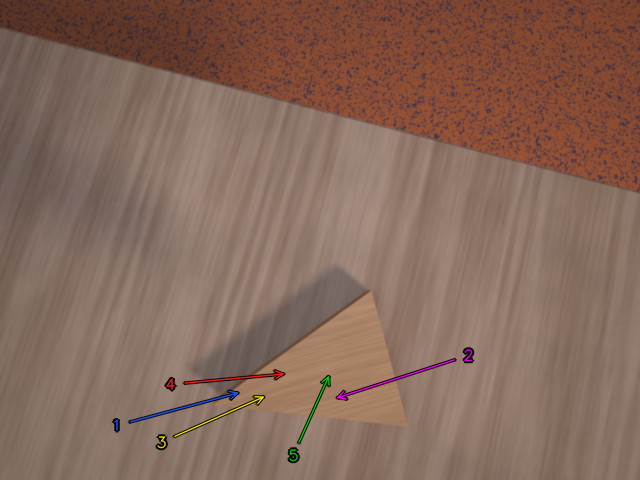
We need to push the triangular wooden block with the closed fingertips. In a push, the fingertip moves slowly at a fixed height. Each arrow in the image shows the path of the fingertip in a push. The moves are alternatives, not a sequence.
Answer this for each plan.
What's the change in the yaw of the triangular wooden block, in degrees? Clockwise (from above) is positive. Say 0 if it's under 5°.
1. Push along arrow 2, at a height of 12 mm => 19
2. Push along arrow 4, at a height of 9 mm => -18
